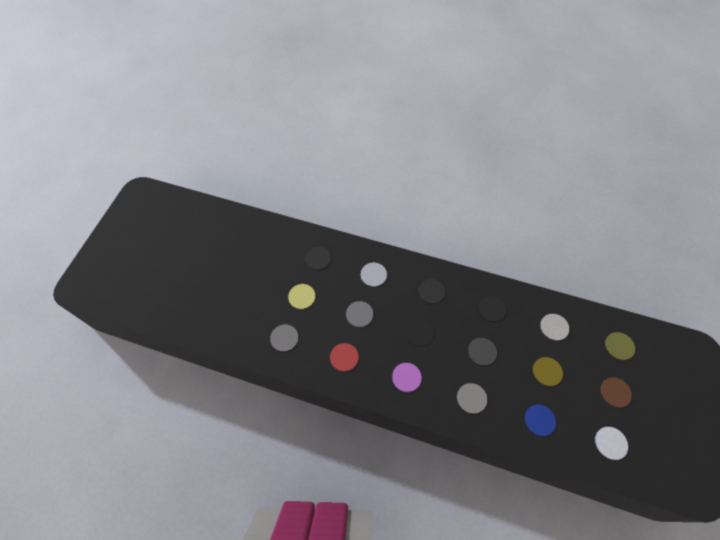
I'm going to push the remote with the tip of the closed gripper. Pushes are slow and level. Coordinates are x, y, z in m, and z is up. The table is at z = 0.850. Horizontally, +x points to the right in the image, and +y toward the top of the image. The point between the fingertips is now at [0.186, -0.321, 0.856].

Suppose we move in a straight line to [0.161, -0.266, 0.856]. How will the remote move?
It slides, and turns clockwise by about 15° (seen from above).

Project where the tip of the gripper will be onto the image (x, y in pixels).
[238, 311]

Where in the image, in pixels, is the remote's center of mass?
[373, 330]
